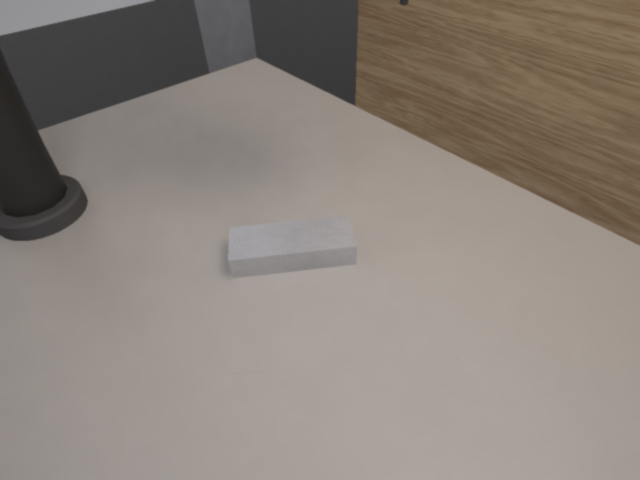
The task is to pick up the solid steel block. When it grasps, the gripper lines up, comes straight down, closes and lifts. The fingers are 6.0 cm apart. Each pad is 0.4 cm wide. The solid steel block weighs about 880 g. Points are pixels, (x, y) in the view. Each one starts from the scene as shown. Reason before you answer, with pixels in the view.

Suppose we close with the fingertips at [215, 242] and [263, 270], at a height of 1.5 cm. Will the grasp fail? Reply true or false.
Way in: clear.
The fingers overlap it by 0.9 cm from their tips.
They meet a corner or a slope.
That's too steep for friction to hold.
Answer: true

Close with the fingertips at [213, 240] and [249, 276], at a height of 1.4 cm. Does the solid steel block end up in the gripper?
Way in: clear.
The fingers overlap it by 1.0 cm from their tips.
They meet a corner or a slope.
That's too steep for friction to hold.
Answer: No
